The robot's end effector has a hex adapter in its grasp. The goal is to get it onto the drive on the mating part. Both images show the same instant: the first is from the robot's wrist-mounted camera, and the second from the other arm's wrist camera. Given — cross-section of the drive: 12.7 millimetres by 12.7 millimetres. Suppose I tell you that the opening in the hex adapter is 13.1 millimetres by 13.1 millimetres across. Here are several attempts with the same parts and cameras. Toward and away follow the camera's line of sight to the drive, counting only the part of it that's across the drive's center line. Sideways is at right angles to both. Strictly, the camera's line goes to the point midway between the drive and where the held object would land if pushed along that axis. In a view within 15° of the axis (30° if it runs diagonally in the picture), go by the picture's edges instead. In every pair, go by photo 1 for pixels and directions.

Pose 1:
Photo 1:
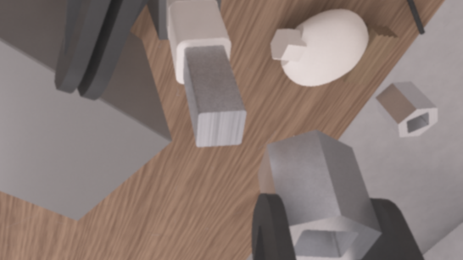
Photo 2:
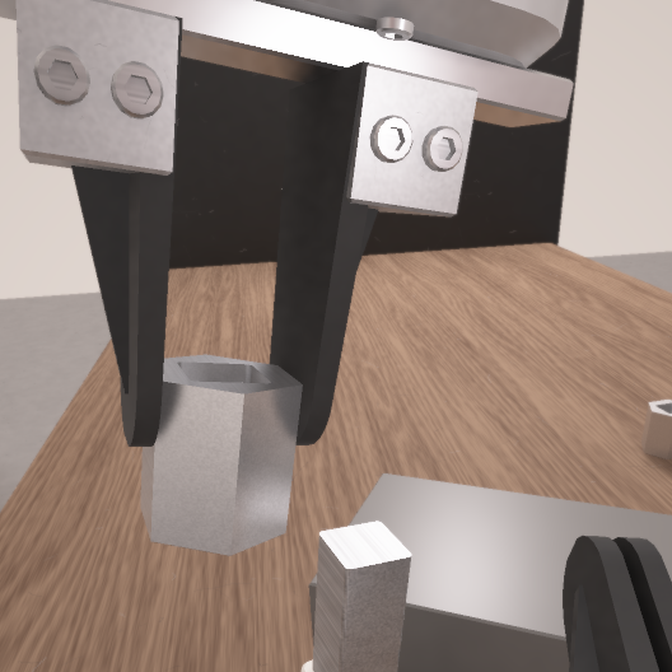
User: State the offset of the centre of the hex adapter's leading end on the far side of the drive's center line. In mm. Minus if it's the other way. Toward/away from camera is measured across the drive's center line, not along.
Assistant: 20
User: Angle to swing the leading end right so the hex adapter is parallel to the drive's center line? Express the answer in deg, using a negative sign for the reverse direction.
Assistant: -7
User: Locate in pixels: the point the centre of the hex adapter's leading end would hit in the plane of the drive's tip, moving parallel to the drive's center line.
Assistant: x=300, y=154
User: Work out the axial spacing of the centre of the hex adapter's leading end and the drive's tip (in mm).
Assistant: 2 mm

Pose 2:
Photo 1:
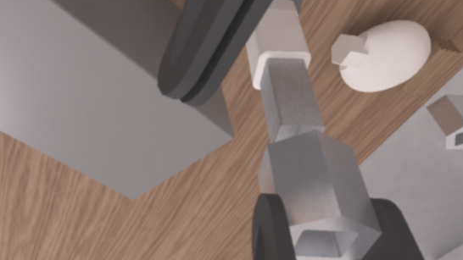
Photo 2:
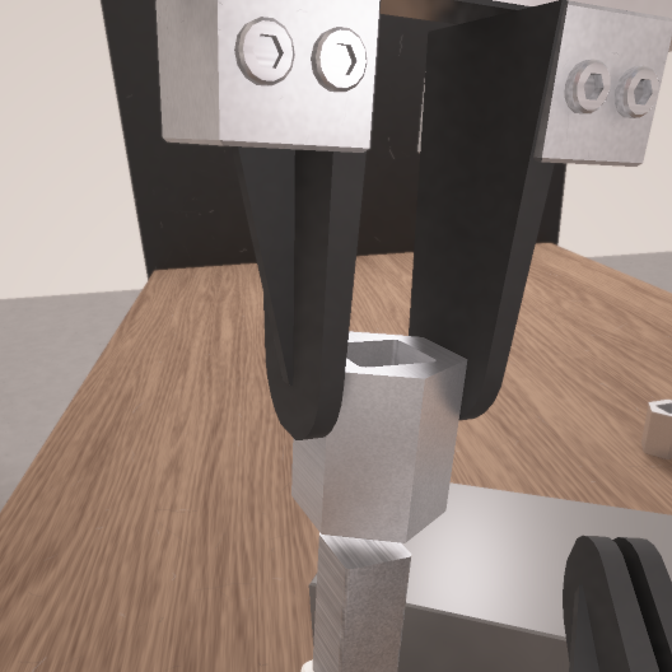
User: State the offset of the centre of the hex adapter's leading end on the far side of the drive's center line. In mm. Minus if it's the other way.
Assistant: 0
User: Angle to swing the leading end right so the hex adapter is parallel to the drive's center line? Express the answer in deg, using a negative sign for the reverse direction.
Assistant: 0
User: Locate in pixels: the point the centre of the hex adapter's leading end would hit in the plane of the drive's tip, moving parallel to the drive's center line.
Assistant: x=297, y=140
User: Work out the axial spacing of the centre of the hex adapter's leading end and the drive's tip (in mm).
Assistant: 8 mm

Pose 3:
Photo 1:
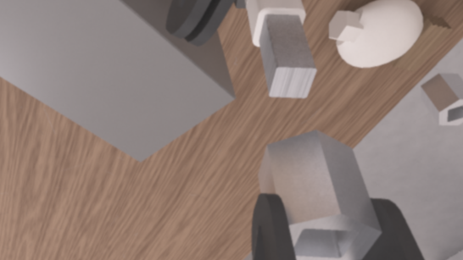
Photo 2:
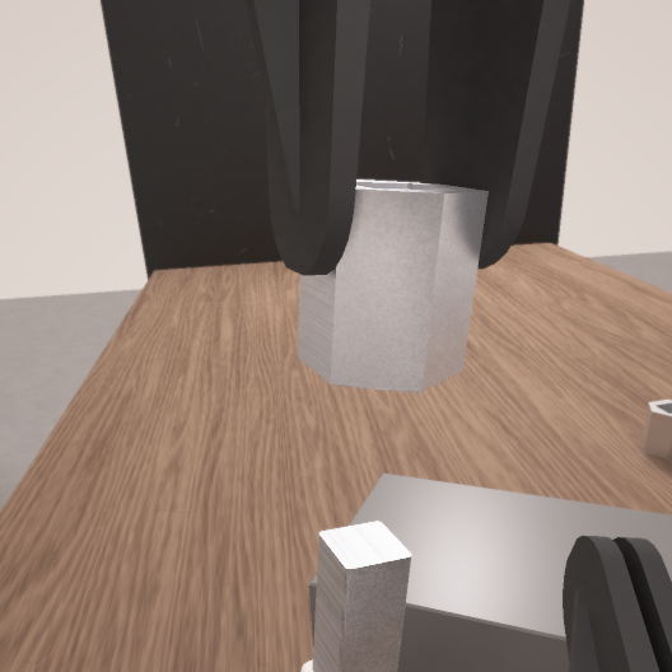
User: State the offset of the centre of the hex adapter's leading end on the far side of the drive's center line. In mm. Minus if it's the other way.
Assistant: 2
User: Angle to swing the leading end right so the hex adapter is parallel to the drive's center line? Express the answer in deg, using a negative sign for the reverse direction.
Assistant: 1
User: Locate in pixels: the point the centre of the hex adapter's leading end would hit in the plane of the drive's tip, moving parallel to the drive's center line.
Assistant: x=285, y=88
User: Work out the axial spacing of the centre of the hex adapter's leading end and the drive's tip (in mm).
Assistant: 32 mm

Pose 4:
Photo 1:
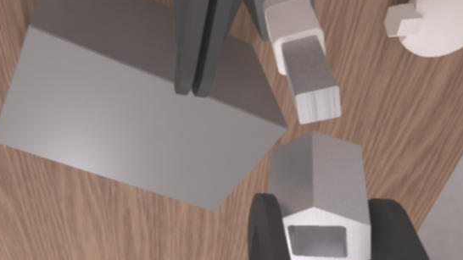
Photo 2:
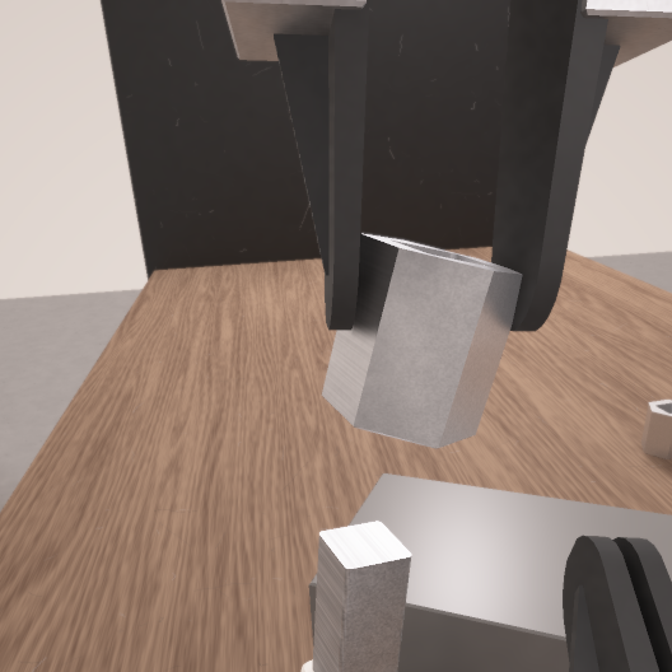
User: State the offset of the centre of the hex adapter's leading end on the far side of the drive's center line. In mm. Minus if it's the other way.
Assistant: 1
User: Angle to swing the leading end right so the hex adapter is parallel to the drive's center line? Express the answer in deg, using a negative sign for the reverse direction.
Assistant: -10
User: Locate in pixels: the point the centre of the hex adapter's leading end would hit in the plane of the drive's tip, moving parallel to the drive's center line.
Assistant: x=301, y=114
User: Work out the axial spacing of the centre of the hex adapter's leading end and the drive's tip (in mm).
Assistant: 23 mm
